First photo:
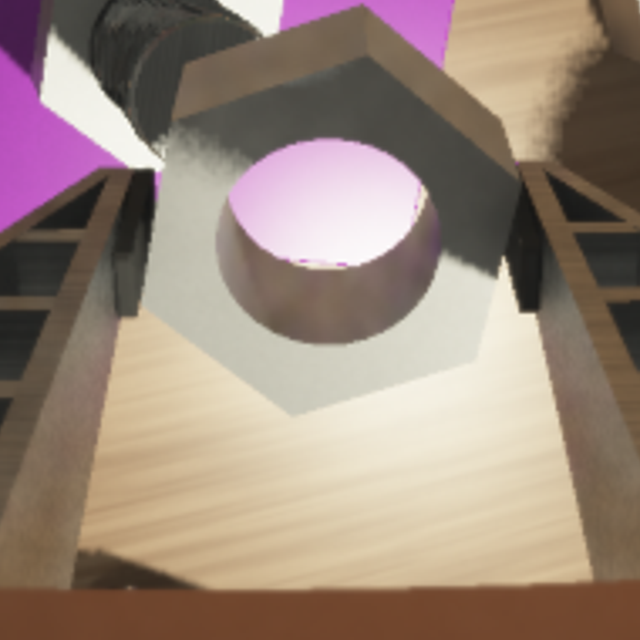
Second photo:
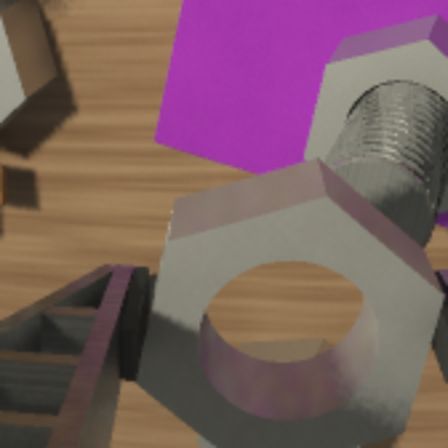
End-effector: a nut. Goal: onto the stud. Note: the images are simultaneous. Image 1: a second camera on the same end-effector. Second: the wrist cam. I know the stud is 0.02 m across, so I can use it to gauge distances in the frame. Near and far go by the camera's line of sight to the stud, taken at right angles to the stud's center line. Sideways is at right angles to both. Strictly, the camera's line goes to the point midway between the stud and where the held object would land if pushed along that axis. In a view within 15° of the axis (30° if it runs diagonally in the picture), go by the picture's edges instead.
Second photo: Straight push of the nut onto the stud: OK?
No. Swing the nut's rear end 11.5 degrees to the left and 12.0 degrees away from the viewer, pivoting on its leading end. Move the nut 6 mm to the right. Then slide it straight on.
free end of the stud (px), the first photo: (210, 96)
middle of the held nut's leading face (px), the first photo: (327, 176)
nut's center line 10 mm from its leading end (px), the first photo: (327, 215)
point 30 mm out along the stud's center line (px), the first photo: (267, 154)
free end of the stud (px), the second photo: (369, 216)
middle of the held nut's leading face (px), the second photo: (283, 290)
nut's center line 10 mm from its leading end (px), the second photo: (286, 319)
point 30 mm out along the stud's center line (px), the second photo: (330, 309)
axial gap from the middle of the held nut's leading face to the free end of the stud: 31 mm
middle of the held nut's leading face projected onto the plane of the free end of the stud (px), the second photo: (331, 197)
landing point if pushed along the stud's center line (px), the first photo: (259, 113)
